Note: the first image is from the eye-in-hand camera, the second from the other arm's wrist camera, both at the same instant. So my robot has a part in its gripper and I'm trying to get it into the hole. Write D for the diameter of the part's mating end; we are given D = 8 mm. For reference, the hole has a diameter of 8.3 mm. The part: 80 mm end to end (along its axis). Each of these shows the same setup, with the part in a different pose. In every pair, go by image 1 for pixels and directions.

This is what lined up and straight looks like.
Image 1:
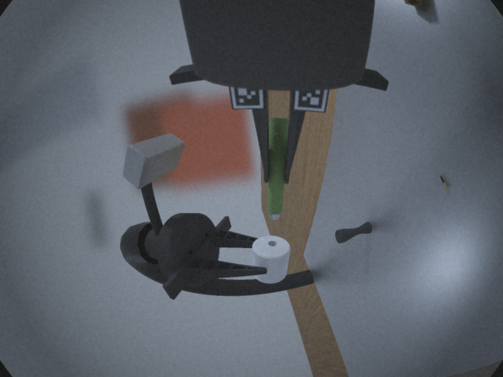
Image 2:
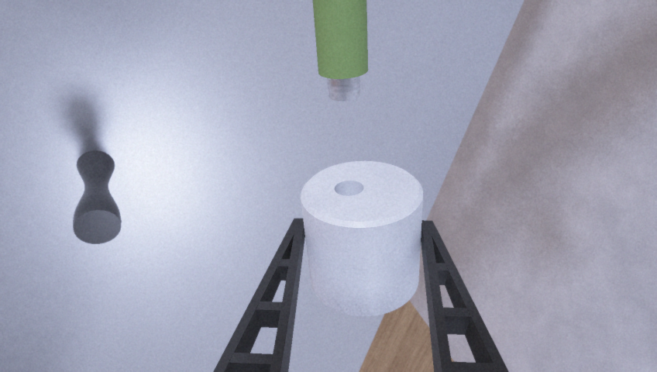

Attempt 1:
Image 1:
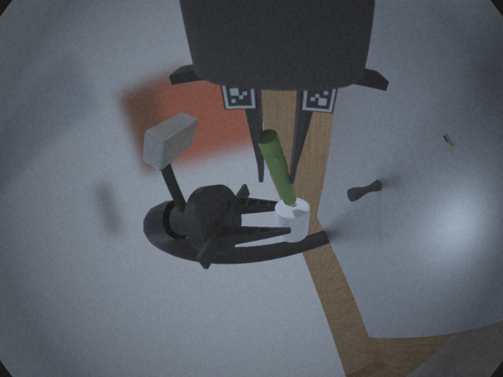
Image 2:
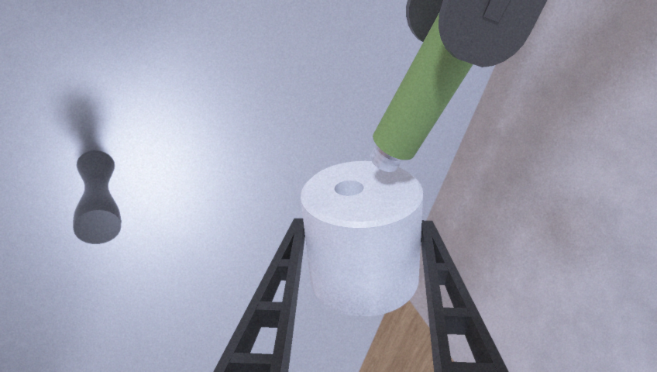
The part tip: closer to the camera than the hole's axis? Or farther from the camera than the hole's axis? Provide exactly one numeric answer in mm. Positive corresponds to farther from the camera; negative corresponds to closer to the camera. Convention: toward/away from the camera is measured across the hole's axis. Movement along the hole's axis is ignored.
-9.4

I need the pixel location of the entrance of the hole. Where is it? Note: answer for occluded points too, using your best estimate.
(293, 204)

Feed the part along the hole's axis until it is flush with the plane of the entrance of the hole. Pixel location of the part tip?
(290, 210)

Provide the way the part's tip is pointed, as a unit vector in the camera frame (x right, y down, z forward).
[0.34, 0.55, 0.76]

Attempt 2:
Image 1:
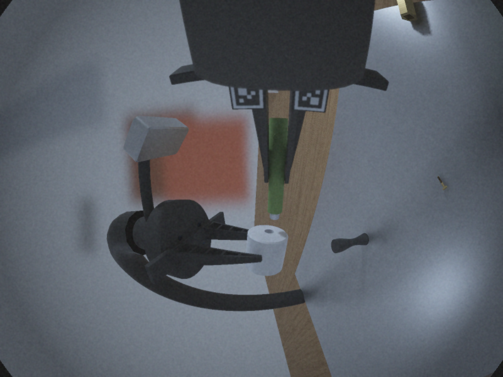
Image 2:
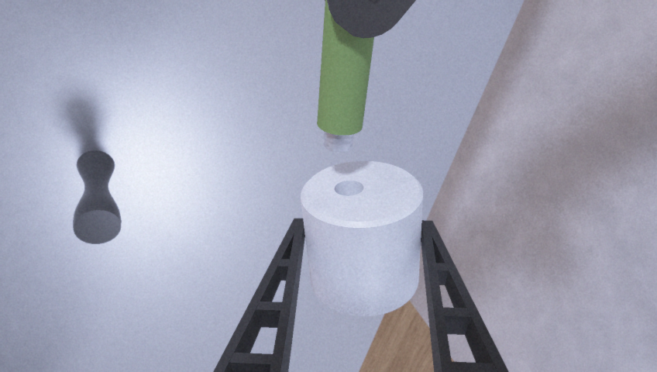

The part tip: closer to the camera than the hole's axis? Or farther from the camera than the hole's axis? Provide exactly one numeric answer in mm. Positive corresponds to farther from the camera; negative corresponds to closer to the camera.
2.2

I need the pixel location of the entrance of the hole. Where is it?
(269, 231)

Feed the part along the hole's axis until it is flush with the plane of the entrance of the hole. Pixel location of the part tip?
(272, 230)

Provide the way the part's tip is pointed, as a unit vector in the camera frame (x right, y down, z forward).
[0.00, 0.94, 0.35]

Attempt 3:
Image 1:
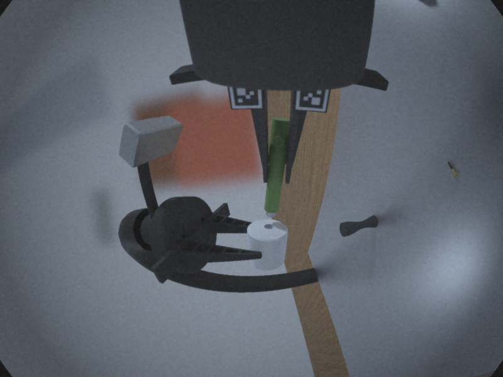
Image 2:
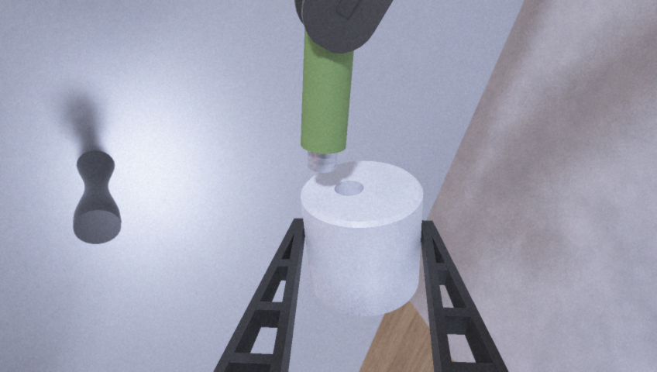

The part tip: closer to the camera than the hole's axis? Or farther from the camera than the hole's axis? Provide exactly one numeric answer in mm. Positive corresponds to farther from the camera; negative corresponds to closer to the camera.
7.0

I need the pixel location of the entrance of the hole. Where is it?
(269, 226)

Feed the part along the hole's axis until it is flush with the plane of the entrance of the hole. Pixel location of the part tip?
(270, 222)

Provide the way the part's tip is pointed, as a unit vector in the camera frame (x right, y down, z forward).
[-0.05, 0.88, 0.48]
